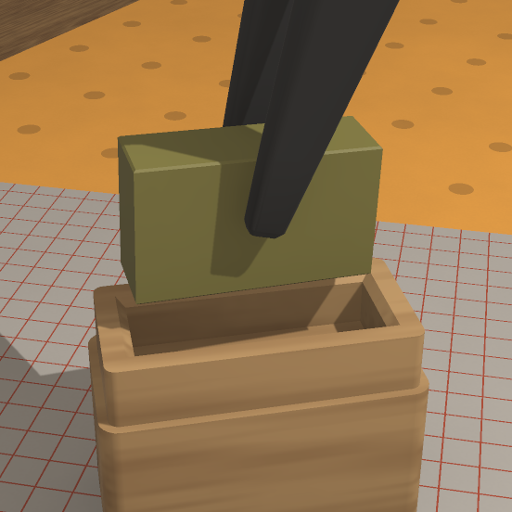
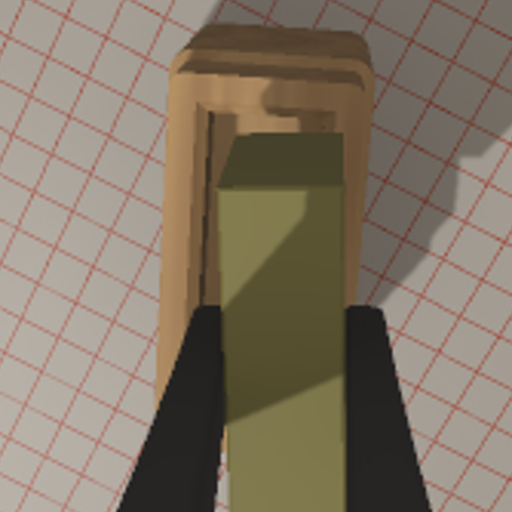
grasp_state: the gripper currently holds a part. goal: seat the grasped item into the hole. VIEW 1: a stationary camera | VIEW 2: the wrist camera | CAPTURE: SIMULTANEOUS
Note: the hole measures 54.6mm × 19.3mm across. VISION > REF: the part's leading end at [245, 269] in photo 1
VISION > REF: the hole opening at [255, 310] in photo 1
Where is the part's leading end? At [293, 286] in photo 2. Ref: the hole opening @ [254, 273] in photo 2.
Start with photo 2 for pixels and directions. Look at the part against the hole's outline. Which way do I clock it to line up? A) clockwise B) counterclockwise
A
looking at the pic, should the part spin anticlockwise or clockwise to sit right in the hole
clockwise
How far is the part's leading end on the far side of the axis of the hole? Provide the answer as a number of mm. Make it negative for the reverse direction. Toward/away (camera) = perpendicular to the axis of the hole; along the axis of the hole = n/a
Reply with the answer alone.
-1.3
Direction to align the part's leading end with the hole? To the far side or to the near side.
far side
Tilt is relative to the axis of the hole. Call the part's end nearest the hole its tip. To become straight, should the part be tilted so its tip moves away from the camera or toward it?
It should be tilted so its tip moves away from the camera.
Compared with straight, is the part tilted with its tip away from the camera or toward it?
It's tilted with its tip toward the camera.
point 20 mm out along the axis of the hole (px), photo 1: [255, 230]
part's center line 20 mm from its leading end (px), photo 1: [248, 188]
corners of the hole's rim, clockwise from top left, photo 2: [207, 113], [323, 122], [299, 424], [191, 414]
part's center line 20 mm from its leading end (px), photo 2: [287, 335]
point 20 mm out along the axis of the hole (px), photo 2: [246, 316]
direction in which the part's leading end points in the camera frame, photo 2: [0.11, -0.27, 0.96]
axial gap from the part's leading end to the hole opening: 6.4 mm
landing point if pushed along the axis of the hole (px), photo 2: [294, 273]
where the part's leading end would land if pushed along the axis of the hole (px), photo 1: [245, 294]
